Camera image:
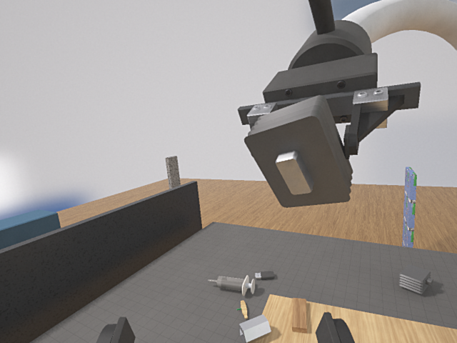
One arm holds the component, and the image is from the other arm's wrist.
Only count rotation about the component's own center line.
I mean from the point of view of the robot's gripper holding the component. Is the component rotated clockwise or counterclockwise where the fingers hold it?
clockwise
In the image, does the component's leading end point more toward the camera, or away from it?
toward
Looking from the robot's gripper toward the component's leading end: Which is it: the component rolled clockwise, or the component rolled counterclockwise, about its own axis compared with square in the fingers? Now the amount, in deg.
clockwise, 13 degrees
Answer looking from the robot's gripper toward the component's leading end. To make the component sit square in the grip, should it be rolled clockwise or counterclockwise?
counterclockwise
